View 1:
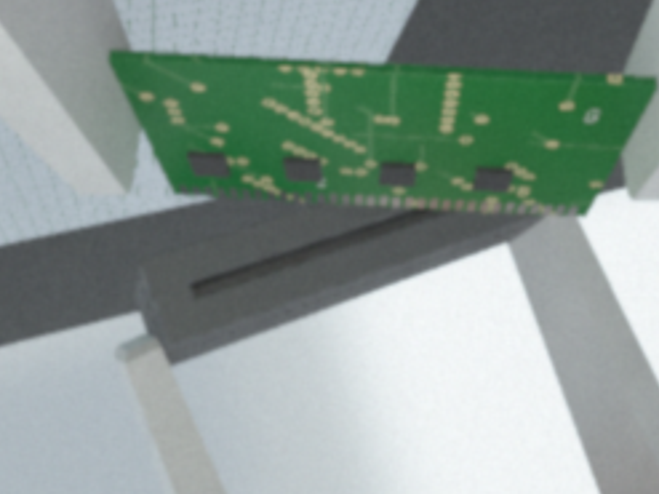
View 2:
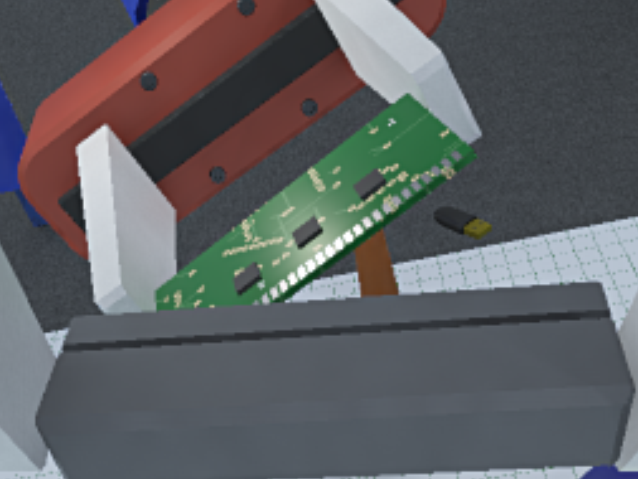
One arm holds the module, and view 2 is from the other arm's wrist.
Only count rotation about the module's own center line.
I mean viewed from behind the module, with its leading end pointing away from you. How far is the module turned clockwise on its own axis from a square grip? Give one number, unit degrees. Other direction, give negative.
3
